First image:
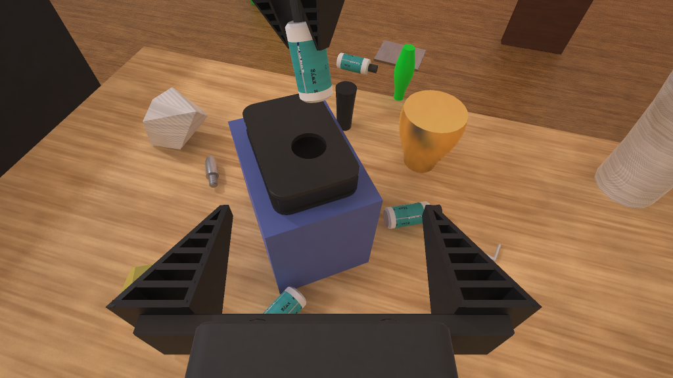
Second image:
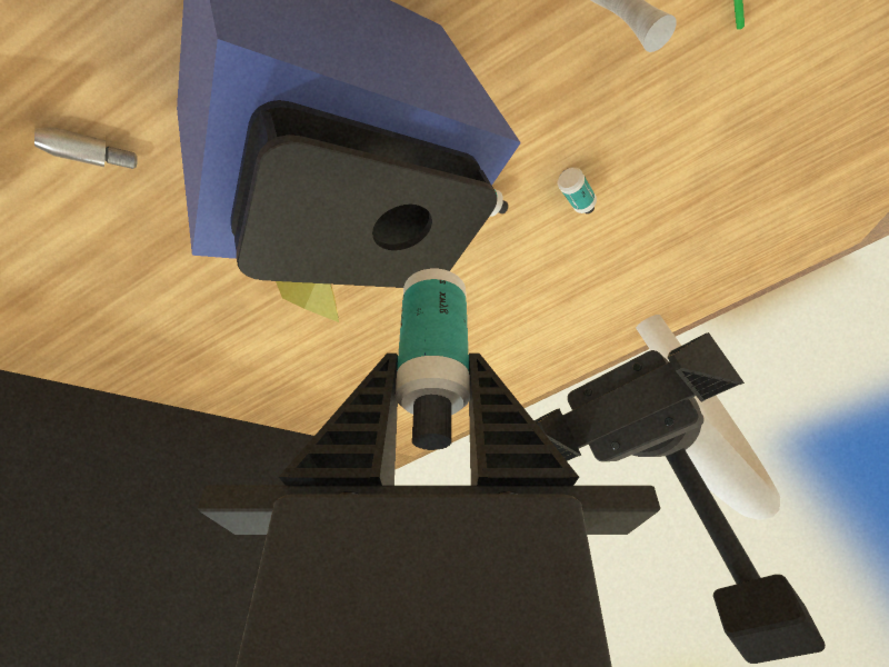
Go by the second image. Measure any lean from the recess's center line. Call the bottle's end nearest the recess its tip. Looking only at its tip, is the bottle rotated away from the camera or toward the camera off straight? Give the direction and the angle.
Away from the camera, 13°
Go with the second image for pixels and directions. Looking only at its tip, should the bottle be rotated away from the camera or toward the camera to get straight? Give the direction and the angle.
Toward the camera, 13°
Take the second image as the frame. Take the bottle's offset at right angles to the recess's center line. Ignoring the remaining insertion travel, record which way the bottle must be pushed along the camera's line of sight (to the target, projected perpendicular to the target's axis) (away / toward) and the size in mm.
Away, 8.9 mm
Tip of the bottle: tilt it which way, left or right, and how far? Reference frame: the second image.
17° to the left
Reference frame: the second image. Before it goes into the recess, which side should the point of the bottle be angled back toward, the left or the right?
It should be angled back toward the left.
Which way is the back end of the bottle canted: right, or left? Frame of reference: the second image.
It's canted left.
